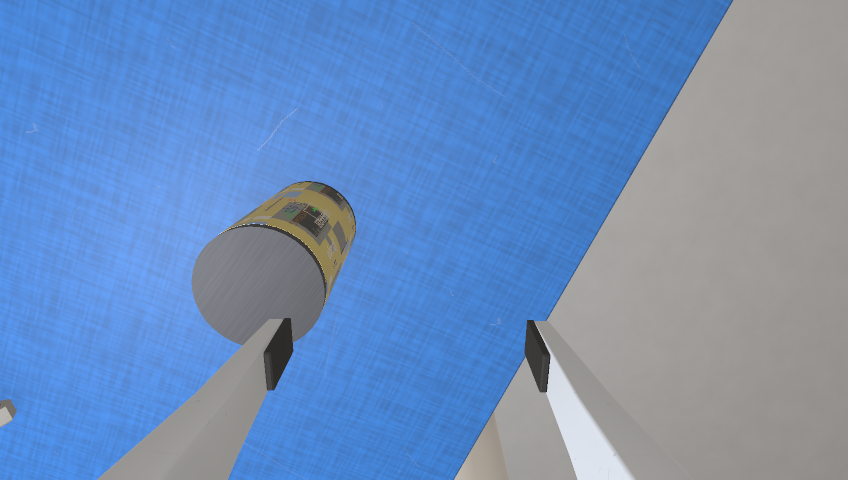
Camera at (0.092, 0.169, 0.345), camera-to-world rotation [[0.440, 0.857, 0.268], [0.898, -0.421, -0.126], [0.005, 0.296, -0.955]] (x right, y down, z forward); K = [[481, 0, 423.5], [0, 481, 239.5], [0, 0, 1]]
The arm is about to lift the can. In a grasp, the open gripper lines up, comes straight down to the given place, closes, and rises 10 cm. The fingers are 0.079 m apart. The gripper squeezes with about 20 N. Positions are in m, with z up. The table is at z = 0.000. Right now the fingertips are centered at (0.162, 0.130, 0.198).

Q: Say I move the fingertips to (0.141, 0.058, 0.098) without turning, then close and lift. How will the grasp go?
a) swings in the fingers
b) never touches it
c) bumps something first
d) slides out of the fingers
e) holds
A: e

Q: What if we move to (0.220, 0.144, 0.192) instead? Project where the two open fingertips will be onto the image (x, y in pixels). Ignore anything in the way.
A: (407, 435) and (614, 436)

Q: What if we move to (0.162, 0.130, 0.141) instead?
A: (324, 273) and (499, 274)

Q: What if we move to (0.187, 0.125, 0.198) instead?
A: (316, 398) and (538, 399)
